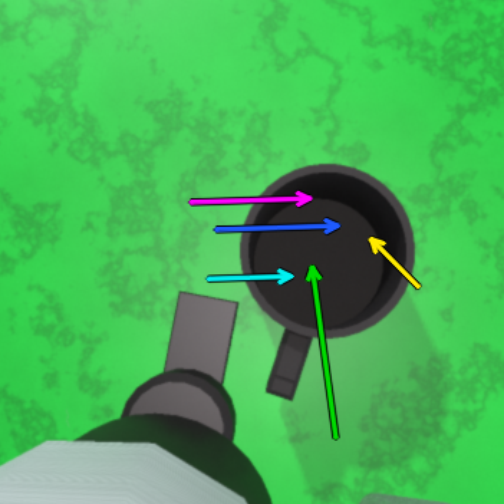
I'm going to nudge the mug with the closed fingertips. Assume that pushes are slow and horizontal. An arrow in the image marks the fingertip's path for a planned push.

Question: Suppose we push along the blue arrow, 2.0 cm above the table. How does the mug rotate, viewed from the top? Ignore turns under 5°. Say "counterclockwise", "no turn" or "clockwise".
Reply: clockwise
